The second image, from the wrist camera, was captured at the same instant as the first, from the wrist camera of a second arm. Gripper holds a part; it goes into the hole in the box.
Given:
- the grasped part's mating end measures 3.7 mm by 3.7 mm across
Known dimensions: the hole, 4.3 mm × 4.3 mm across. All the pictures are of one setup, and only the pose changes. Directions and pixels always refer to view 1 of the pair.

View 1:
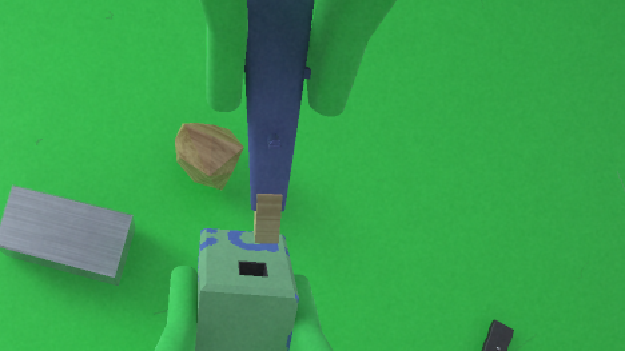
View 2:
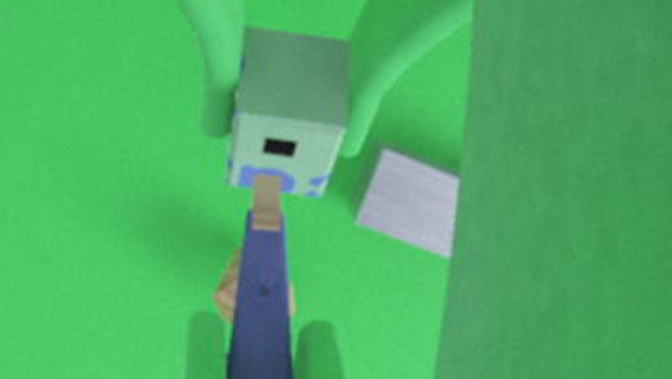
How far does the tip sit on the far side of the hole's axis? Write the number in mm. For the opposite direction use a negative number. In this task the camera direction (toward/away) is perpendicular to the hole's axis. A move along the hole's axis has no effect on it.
0.6

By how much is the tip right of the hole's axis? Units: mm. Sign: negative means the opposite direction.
1.4

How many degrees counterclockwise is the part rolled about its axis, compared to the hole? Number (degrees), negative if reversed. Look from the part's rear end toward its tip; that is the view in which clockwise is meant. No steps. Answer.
0

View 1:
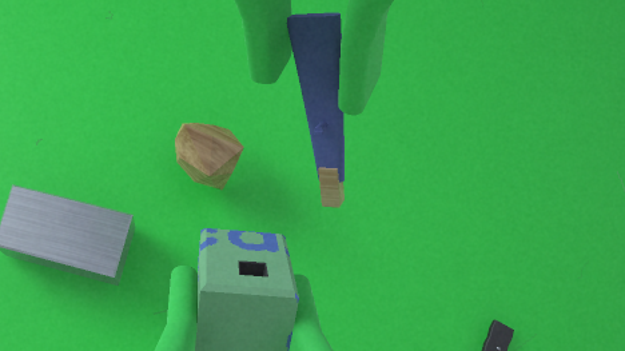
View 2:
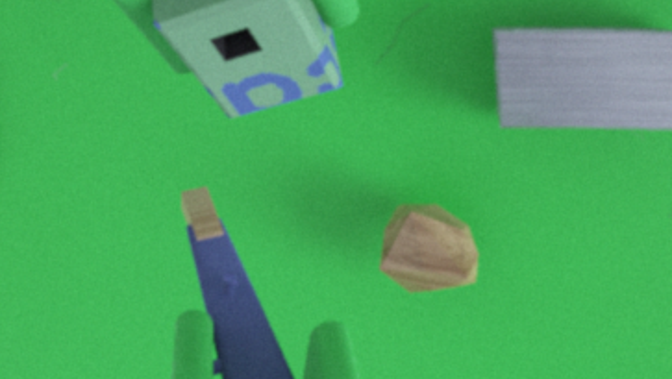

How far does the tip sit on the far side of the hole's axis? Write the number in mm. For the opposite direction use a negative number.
31.1

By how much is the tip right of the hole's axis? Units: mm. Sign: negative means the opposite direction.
12.3

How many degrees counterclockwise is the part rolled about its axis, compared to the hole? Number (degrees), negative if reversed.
-26

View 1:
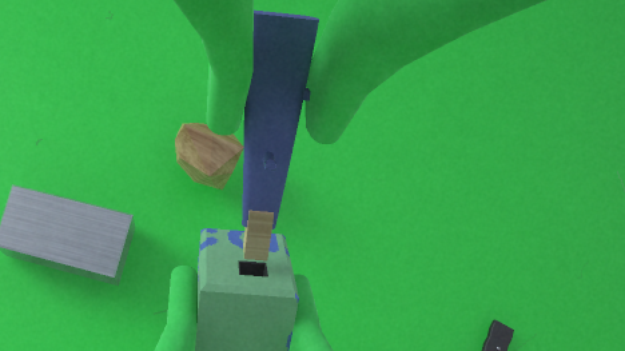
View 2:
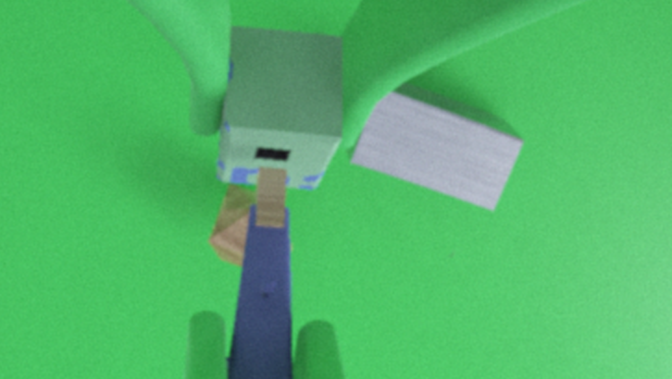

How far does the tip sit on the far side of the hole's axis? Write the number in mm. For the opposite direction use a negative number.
0.0

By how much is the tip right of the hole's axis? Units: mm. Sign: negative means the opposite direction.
0.0

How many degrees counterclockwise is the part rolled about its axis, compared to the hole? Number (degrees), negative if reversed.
0

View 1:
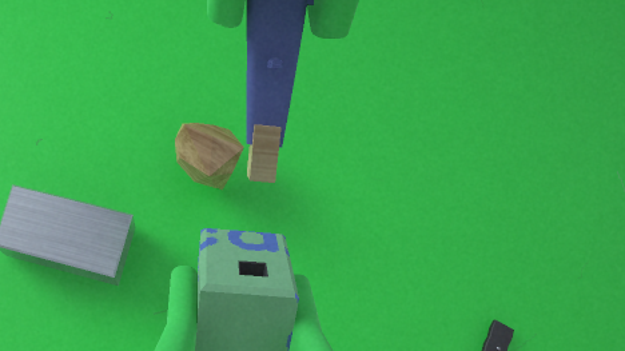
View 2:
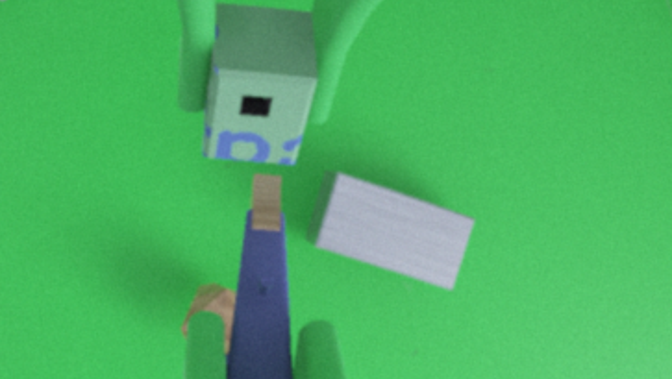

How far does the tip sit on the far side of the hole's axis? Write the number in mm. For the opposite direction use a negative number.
-2.9

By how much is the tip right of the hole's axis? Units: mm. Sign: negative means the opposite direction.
-0.5

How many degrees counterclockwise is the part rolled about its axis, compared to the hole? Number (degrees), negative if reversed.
2
